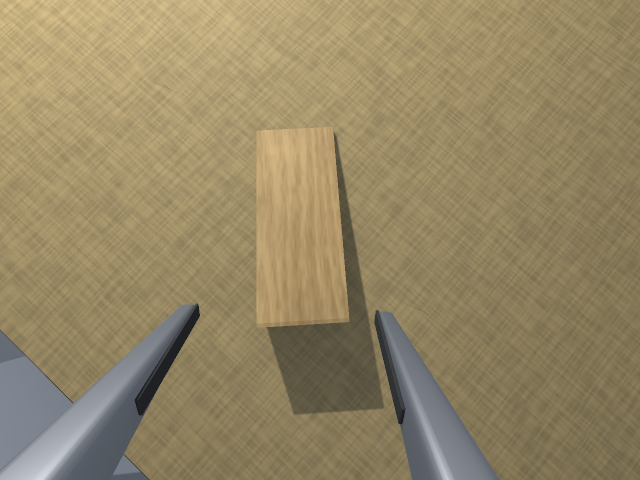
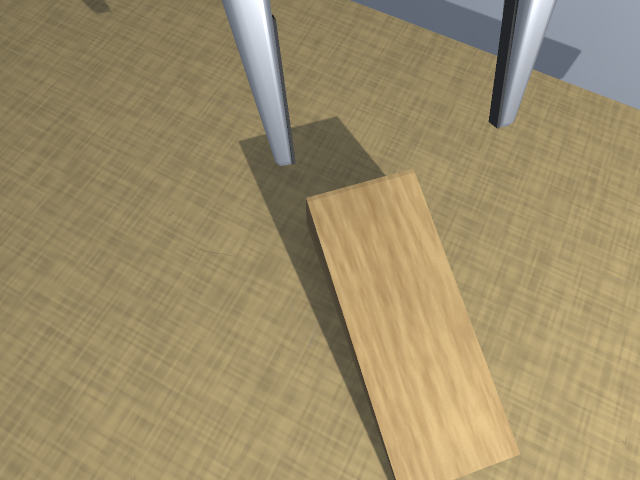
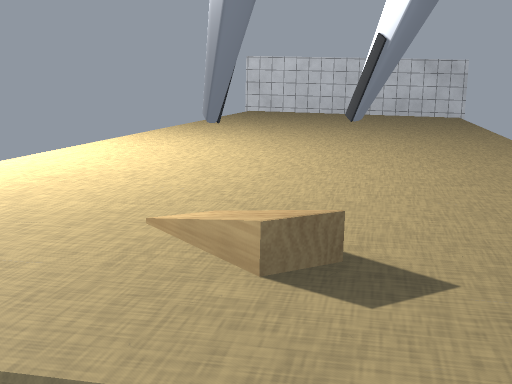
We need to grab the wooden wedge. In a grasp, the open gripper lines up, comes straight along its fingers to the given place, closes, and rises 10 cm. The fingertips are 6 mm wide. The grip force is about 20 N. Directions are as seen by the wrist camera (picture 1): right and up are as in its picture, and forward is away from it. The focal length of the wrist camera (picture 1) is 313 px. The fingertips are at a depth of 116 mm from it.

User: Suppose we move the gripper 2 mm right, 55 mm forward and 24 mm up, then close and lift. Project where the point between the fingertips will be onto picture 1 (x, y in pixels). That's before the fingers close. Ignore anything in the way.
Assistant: [302, 246]

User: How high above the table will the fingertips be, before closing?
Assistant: 13 mm

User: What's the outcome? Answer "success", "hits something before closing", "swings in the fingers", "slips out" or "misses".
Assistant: success
